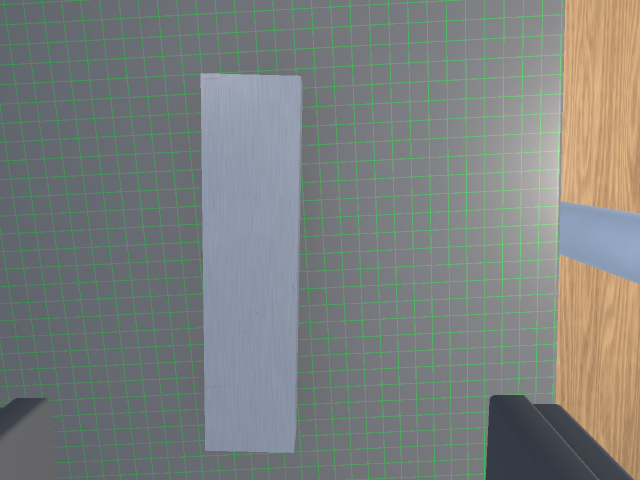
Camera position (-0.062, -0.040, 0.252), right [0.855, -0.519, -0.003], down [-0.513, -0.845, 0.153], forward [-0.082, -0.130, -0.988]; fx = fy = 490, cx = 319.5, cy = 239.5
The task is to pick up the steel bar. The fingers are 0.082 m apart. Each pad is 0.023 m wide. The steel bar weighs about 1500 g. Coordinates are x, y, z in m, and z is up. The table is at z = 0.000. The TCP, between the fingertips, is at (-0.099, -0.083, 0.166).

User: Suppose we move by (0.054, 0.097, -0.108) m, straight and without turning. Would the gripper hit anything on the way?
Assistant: No.
